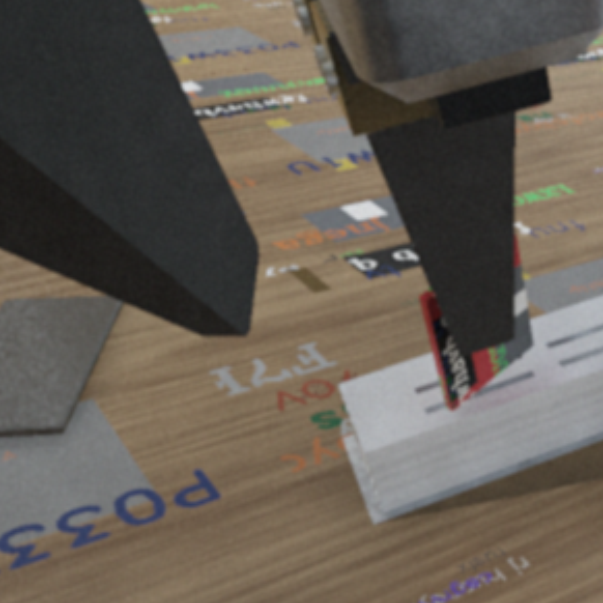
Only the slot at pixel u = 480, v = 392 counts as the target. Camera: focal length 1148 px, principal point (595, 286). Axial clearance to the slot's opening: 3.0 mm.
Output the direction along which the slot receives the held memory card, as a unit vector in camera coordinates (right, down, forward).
[0.15, 0.86, 0.49]
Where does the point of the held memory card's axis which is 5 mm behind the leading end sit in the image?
(487, 360)
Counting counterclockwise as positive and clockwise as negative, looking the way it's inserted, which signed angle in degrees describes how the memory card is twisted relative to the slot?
24°
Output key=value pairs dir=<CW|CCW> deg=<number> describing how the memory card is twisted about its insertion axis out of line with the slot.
dir=CCW deg=24
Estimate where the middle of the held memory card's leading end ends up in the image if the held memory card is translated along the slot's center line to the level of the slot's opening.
(493, 387)
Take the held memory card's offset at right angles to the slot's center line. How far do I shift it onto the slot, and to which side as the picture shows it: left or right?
3 mm to the left
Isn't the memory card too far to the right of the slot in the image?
Yes
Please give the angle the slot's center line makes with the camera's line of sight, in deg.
57
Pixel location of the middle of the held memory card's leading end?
(491, 376)
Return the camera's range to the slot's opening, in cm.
24.5 cm
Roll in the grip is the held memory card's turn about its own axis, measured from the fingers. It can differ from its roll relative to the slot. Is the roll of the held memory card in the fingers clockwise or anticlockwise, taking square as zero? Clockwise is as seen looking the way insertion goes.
anticlockwise
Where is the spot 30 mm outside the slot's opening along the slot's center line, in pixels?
(450, 269)
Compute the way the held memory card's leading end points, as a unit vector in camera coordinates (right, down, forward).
[0.07, 0.73, 0.68]
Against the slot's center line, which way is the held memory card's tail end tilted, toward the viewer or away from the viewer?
toward
